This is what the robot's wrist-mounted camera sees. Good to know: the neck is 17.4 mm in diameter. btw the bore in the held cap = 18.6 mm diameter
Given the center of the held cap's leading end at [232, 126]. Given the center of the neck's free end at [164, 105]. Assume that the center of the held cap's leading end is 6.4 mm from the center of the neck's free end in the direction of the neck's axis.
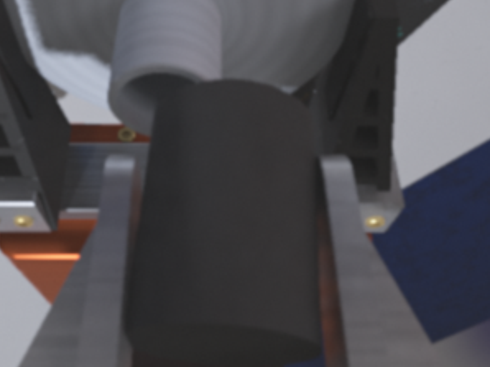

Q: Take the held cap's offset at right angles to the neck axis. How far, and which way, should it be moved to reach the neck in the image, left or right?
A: 10.0 mm left
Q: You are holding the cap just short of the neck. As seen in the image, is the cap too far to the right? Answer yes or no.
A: Yes
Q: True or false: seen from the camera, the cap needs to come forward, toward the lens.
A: False
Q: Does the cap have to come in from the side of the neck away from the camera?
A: No
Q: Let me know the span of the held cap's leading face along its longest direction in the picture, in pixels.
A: 160 px
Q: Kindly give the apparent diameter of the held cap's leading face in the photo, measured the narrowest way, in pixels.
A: 87 px
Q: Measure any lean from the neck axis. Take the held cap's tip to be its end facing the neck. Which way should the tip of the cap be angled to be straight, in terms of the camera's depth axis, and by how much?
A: Away from the camera, 5.7°
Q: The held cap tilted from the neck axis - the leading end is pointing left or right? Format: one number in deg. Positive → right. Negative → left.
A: 2.9
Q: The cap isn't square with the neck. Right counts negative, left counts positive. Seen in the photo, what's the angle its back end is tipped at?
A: 2.9°
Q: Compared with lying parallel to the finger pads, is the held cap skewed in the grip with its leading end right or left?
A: right
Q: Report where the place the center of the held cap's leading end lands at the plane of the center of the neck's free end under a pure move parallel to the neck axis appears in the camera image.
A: [232, 91]
